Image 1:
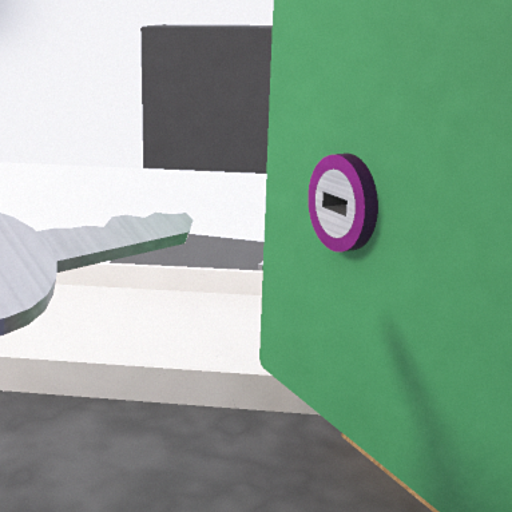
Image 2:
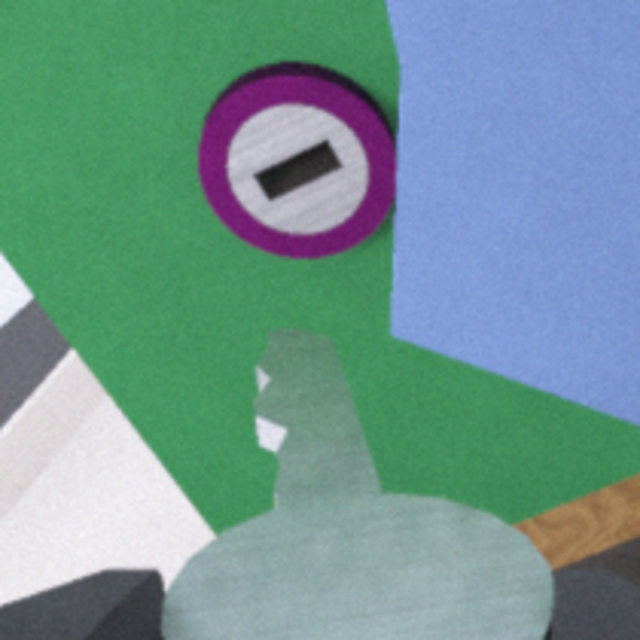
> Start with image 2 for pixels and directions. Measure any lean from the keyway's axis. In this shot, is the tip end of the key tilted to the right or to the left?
It's tilted to the left.
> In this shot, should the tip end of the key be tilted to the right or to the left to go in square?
It should be tilted to the right.
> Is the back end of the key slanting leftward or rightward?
It slants rightward.
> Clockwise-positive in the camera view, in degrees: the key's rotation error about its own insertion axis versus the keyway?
25°
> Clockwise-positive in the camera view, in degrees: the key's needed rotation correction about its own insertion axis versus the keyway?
-25°
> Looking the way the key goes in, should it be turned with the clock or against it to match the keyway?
Against it
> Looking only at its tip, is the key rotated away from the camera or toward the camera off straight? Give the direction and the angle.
Away from the camera, 6°
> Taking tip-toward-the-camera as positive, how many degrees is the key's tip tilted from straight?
-6 degrees
